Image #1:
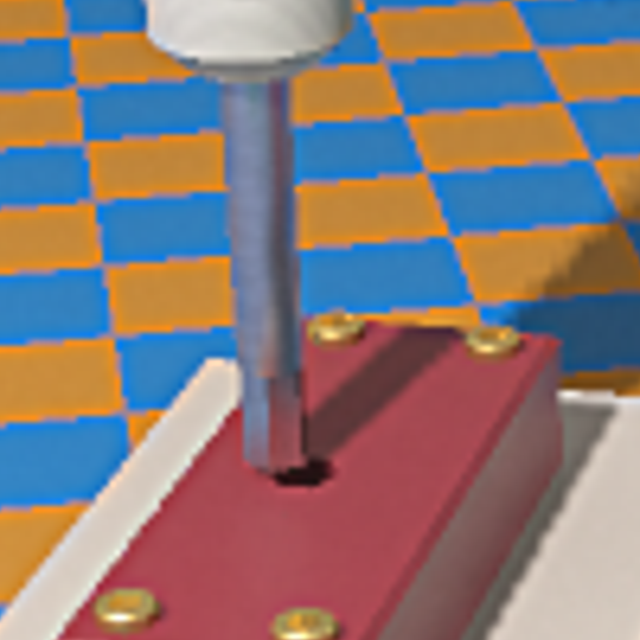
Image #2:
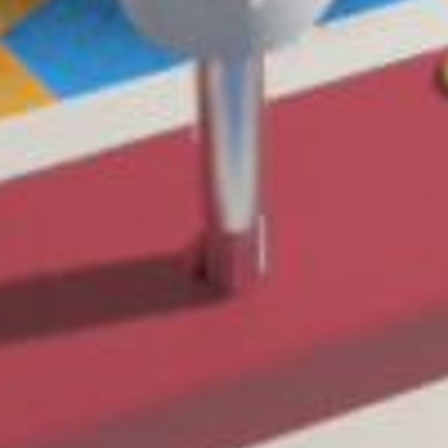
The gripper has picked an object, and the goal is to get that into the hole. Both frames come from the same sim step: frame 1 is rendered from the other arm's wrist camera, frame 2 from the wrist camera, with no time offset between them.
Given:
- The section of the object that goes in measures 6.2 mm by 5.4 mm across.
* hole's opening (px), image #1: (303, 472)
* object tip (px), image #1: (276, 461)
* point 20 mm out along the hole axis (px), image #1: (292, 273)
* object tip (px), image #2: (235, 263)
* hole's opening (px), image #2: (218, 253)
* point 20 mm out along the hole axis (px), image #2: (213, 126)
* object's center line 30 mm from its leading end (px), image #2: (228, 63)
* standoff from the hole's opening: 1.4 mm
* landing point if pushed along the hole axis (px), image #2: (235, 271)
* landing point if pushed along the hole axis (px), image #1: (277, 474)
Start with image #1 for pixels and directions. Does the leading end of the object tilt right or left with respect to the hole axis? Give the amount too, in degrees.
0 deg
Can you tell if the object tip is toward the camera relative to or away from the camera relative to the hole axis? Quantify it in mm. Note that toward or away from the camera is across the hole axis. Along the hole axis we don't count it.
toward, 0.1 mm
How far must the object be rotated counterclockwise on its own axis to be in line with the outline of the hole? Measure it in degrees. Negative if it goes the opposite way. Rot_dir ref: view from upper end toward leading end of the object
20
